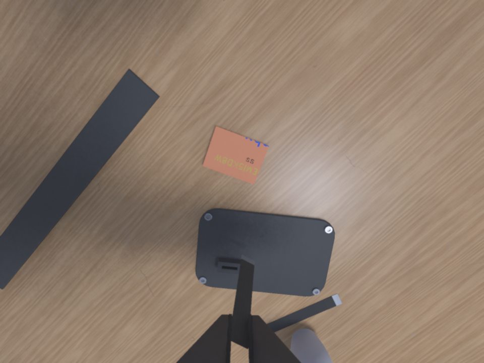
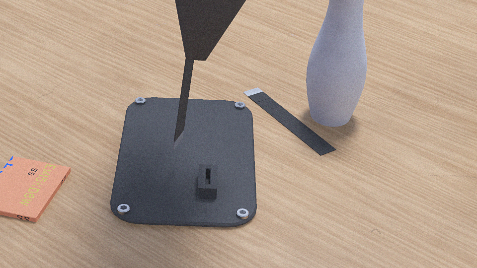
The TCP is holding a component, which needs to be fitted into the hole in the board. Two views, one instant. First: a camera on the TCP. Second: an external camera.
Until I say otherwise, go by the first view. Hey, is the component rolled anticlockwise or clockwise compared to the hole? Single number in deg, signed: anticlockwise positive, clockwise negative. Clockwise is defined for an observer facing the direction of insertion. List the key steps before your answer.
Across its tip, its midline runs from (241, 254) to (254, 261)
Matched to the hole, that would run from (241, 257) to (255, 259)
So it's rolled about 22° clockwise
Final answer: -22

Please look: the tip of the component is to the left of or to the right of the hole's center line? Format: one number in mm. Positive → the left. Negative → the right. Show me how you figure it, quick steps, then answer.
Tip at (248, 258), hole at (229, 268)
Gap along the axis ≈ 7.3 mm
Pushed straight in, it lands at (247, 252)
Its miss has a component of 18.1 px to the right
Scale that way ≈ 1.64 px/mm
Offset = 18.1 / 1.64 = 11.0 mm
Final answer: -11.0

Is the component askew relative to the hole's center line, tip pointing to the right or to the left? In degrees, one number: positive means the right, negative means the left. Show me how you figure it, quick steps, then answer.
Tip at (248, 258)
50 mm back along its center line: (239, 331)
If it were straight, that would be at (251, 323)
The difference has a component of 11.0 px to the left
At about 2.54 px/mm, that's 11.0 / 2.54 = 4.3 mm
Its back end leans asin(4.3 / 50) = 5° that way, so its tip points to the right
Final answer: +5

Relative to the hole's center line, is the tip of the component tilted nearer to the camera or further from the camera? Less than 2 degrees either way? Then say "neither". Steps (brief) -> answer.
If it were straight, the component would be seen about 29° from end-on
It's seen about 34° from end-on
Its back end leans 34 - 29 = 5° further from the camera, so its tip points nearer to the camera
Final answer: Nearer

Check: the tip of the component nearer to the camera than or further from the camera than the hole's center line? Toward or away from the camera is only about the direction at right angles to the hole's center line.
Nearer

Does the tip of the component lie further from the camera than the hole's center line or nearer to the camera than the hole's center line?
Nearer

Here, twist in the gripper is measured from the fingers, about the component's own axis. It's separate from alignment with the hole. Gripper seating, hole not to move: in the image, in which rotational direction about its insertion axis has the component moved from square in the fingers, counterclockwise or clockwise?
Clockwise
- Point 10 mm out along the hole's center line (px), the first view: (228, 277)
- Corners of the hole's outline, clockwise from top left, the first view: (221, 266), (237, 267), (237, 270), (221, 268)
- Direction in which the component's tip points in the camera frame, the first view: [0.10, -0.31, 0.95]
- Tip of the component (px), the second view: (177, 143)
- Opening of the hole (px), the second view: (208, 176)
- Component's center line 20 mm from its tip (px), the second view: (183, 102)
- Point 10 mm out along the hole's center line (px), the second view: (209, 154)
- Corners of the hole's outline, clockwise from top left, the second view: (205, 168), (210, 168), (210, 184), (205, 183)
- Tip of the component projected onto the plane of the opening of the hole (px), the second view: (177, 159)

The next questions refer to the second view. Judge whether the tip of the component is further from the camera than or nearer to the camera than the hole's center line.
Further

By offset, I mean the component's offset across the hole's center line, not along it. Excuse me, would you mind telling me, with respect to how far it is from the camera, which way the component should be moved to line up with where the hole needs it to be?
Nearer the camera

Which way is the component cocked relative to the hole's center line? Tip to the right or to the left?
Left

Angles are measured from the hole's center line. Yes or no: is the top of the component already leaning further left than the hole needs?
no
